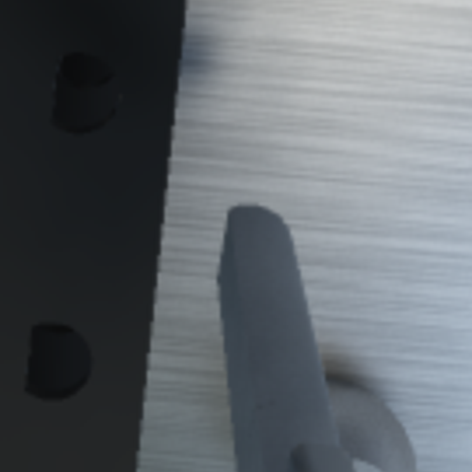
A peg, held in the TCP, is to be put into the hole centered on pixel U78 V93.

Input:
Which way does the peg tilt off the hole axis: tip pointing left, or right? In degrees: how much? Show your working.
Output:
Tip at [247, 245]
30 mm back along its center line: [270, 386]
If it were straight, that would be at [270, 386]
The difference has a component of 0.0 px left
At about 9.41 px/mm, that's 0.0 / 9.41 = 0.0 mm
Its tail end leans asin(0.0 / 30) = 0° that way
Answer: 0 degrees

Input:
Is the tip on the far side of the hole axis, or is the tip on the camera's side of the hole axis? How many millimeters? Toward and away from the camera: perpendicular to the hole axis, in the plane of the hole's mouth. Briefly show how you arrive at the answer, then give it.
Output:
Tip at [247, 245], hole at [78, 93]
Gap along the axis ≈ 17.4 mm
Pushed straight in, it lands at [238, 185]
Its miss has a component of 93.0 px away from the camera
Scale that way ≈ 6.71 px/mm
Offset = 93.0 / 6.71 = 13.9 mm
Answer: Far side, 13.9 mm

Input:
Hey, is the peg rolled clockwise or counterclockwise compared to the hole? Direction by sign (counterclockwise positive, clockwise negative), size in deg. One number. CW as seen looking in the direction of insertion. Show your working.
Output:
Across its tip, its midline runs from [218, 240] to [277, 250]
Matched to the hole, that would run from [217, 242] to [278, 248]
So it's rolled about 3° clockwise
Answer: -3
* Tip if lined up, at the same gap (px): [70, 144]
